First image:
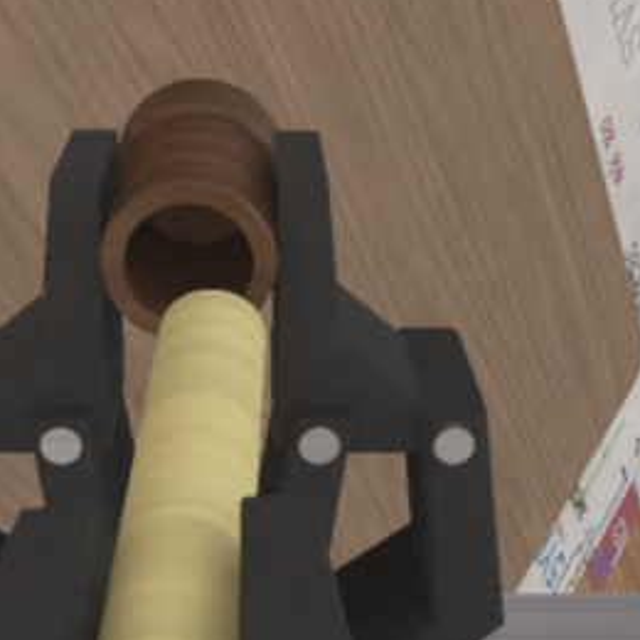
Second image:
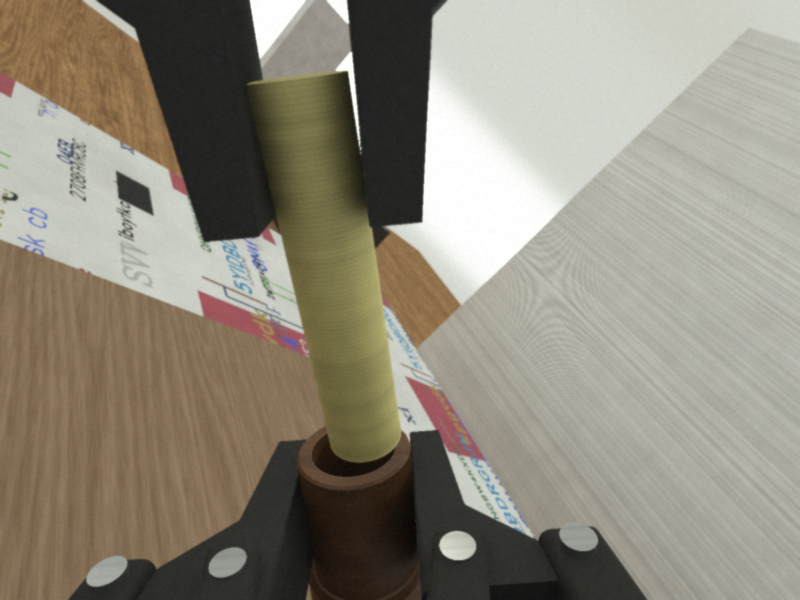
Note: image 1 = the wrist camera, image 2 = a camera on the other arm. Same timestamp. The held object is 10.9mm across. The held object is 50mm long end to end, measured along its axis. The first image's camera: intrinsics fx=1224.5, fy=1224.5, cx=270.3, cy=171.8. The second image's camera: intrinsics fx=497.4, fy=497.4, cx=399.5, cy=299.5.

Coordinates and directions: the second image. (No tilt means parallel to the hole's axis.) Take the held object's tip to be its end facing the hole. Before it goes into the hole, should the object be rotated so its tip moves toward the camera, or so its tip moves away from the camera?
It should be rotated so its tip moves toward the camera.
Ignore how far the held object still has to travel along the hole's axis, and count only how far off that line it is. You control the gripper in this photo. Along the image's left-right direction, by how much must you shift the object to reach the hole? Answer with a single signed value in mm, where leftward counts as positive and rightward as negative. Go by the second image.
+2.1 mm
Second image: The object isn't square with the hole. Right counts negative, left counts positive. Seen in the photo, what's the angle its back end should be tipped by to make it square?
-3°
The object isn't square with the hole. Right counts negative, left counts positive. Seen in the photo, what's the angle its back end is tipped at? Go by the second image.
3°
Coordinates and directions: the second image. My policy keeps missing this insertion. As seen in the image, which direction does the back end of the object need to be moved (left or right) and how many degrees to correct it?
Right, 3 degrees
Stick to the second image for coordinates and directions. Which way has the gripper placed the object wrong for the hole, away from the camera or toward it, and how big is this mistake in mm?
Toward the camera, 5.5 mm.
